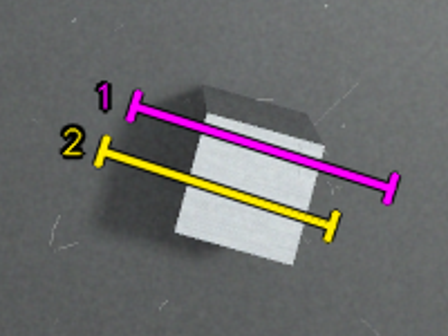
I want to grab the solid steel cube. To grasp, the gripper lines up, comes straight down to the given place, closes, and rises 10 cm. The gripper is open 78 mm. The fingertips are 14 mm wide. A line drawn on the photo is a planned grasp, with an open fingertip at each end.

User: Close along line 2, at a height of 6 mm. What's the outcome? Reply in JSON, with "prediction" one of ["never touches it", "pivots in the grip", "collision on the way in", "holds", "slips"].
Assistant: {"prediction": "holds"}
